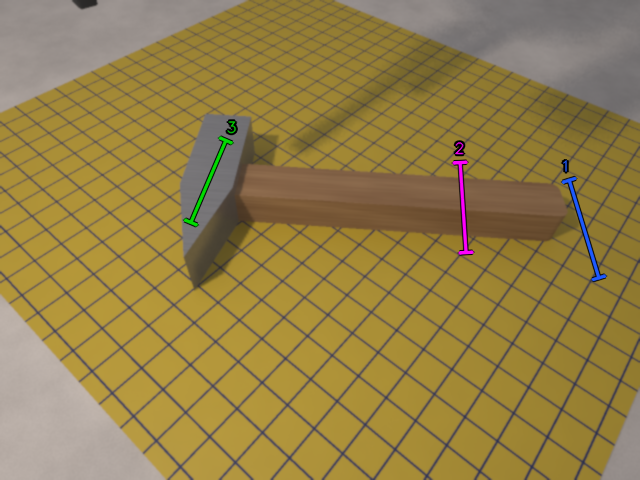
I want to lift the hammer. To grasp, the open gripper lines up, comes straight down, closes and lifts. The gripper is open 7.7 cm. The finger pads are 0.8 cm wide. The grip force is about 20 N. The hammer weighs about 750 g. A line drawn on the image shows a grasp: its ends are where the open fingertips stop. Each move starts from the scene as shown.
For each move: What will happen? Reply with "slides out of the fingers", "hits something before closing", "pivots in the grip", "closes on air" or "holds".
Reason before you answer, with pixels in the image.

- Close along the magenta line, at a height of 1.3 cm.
Open fingertips: (466, 252) and (460, 162)
Way in: clear.
The fingers overlap it by 0.9 cm from their tips.
Width at the pads: 2.7 cm
Once gripped, the pads press on it about 5° from head-on.
Weight: about 750 g
Center of mass: (234, 183), 14.2 cm horizontally from the middle of where it's gripped
That's more twist than the pads can resist.
Answer: pivots in the grip

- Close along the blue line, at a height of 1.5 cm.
Open fingertips: (598, 277) and (569, 180)
Way in: clear.
Between the pads: nothing. They close 0.7 cm to the side of it.
Answer: closes on air
